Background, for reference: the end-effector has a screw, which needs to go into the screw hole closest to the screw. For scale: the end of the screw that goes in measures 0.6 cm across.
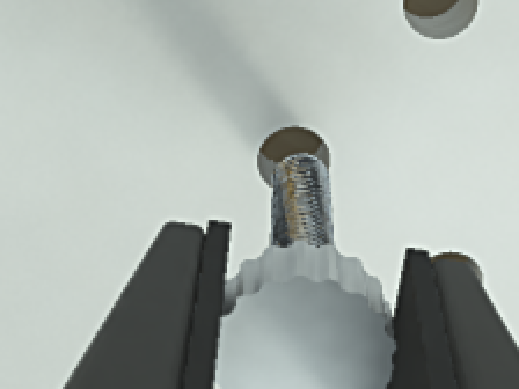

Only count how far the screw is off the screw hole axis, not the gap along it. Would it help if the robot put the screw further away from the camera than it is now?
No
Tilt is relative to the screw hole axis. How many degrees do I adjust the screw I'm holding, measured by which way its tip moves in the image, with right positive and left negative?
-4°
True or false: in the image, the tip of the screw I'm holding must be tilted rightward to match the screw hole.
False
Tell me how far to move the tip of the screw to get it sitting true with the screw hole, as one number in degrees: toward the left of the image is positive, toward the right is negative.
4°
